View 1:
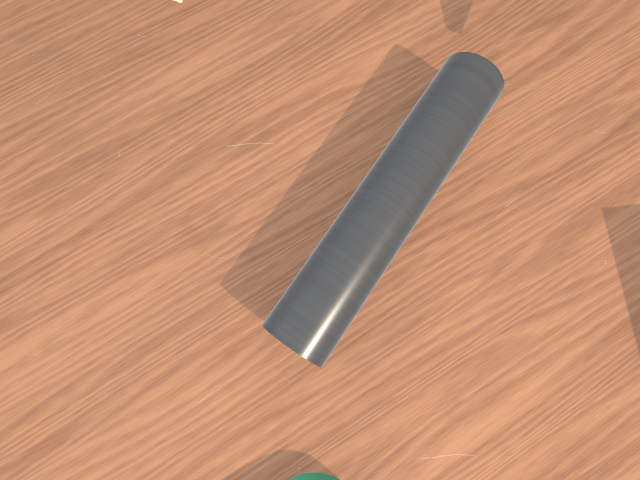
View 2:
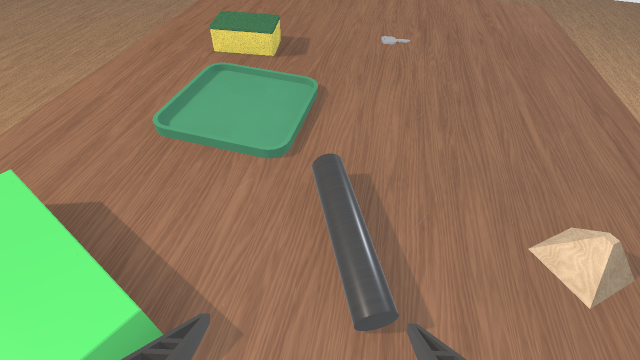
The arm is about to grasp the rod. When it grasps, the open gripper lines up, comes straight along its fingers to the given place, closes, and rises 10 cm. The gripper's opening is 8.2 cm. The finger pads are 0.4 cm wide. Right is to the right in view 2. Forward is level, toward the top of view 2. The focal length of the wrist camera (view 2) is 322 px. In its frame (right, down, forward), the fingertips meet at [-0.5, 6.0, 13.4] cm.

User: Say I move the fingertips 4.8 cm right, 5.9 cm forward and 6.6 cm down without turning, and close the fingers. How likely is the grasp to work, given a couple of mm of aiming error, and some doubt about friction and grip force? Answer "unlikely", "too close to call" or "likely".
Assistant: unlikely

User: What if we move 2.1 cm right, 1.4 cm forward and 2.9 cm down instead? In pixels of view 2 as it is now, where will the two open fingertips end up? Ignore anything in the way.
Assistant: [269, 313] and [429, 321]

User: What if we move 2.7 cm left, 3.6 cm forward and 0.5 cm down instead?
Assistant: [174, 248] and [338, 256]

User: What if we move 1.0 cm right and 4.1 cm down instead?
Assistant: [246, 349] and [407, 357]

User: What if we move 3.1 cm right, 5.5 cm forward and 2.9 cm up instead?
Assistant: [291, 177] and [464, 186]

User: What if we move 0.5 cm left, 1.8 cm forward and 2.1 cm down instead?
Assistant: [216, 298] and [379, 306]

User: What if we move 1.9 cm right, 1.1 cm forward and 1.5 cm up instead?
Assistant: [256, 278] and [458, 288]

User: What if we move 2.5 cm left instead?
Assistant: [148, 317] and [347, 327]
